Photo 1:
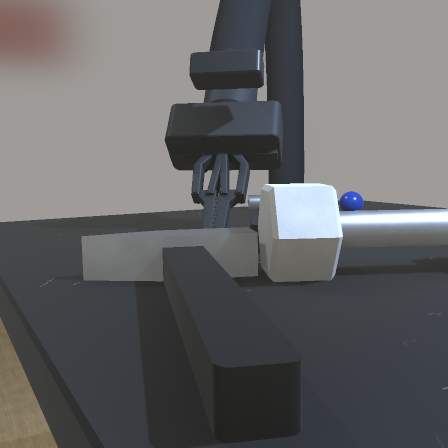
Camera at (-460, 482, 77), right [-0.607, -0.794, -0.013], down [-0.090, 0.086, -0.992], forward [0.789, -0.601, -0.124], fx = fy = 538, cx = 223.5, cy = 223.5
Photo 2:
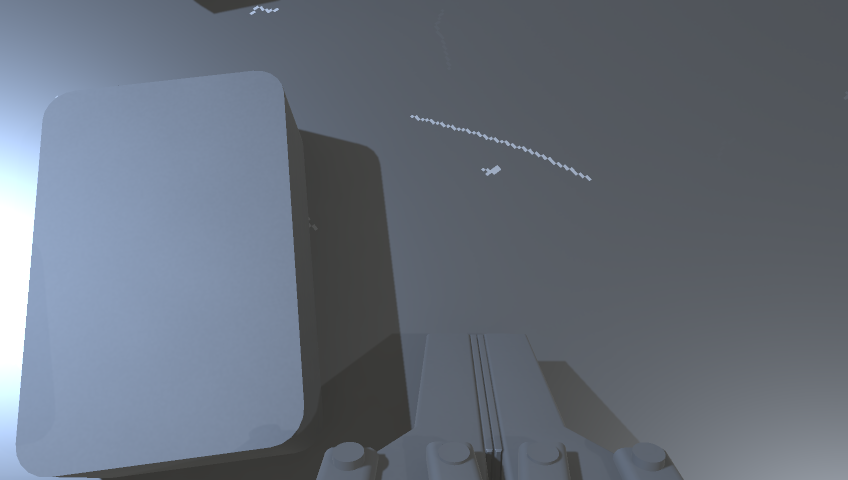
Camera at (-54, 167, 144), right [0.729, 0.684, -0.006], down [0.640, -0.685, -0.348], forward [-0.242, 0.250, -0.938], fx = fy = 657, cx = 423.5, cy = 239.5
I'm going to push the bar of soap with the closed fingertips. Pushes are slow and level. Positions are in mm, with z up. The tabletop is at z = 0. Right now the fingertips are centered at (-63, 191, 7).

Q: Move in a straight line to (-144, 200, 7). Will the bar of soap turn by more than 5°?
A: Yes
